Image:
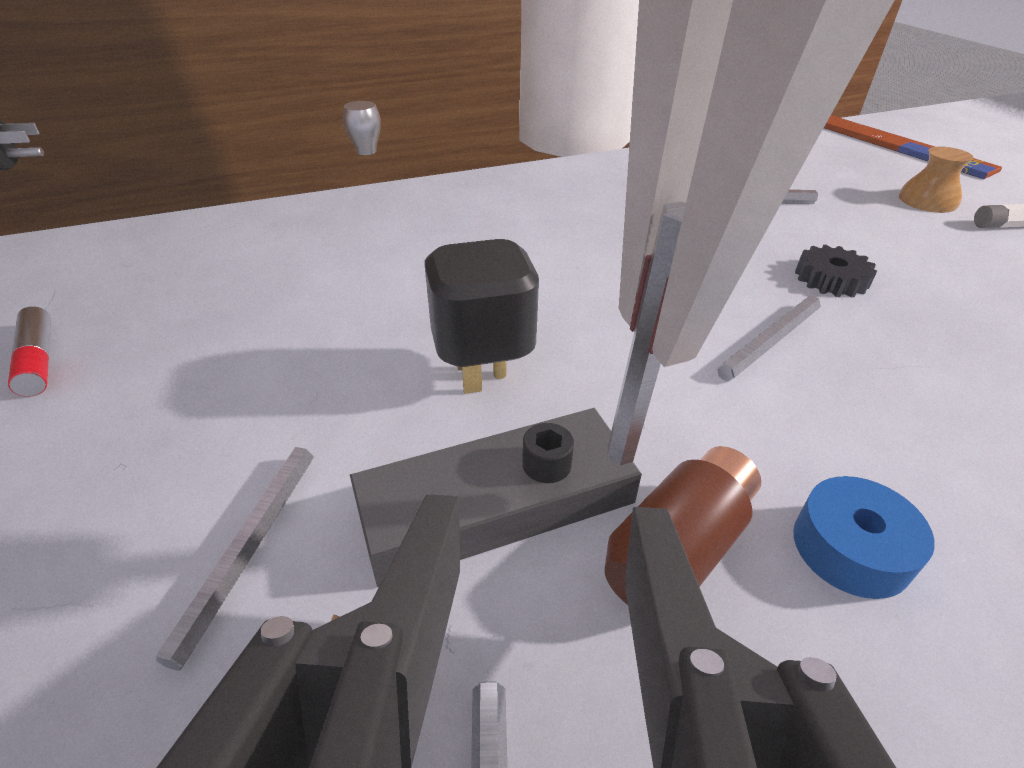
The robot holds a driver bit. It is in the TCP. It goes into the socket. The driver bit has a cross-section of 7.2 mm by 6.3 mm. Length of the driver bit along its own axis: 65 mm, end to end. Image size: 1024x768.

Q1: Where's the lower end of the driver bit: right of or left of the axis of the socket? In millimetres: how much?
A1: right, 18.3 mm
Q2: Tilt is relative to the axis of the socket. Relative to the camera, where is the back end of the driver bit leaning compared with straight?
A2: Toward the camera
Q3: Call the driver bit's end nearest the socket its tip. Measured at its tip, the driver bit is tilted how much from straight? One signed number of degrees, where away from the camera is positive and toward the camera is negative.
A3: +2°
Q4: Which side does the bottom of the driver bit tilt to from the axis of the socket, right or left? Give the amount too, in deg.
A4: left, 2 degrees
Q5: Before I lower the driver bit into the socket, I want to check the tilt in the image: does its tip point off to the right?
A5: No
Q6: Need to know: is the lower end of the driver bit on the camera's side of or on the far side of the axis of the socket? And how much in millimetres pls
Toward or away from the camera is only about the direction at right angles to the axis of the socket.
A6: camera's side, 7.7 mm
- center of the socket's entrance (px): (548, 439)
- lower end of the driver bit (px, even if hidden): (620, 455)
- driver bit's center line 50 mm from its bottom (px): (664, 283)
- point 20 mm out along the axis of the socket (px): (552, 383)
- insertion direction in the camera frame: [0.00, 0.75, 0.66]
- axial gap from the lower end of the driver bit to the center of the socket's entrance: 6.3 mm
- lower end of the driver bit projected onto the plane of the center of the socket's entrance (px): (616, 472)
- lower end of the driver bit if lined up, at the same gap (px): (549, 422)
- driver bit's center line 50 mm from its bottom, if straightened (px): (653, 277)
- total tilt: 3 degrees
